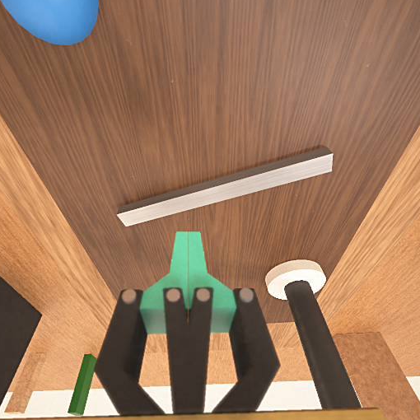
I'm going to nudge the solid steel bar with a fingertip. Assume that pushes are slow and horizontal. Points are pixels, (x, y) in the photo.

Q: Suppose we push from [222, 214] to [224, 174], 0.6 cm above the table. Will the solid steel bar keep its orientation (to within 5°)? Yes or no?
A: No
